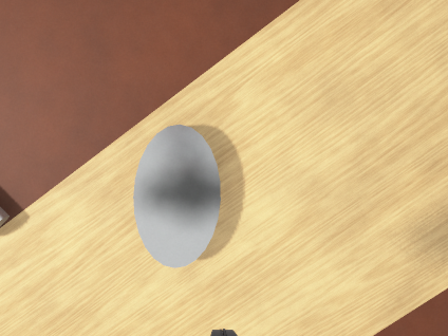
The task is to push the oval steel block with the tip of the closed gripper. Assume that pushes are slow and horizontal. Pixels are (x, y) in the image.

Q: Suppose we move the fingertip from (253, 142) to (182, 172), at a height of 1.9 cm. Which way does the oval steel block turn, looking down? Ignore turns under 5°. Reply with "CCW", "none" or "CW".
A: CCW
